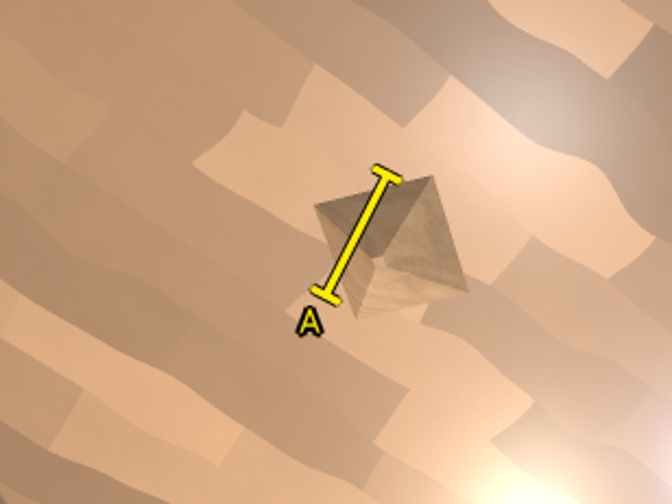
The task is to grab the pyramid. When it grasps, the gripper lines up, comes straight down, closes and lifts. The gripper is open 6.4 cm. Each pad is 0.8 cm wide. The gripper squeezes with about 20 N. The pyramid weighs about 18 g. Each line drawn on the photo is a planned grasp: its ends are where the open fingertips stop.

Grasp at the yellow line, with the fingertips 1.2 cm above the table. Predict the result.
It slips out of the fingers as they lift.
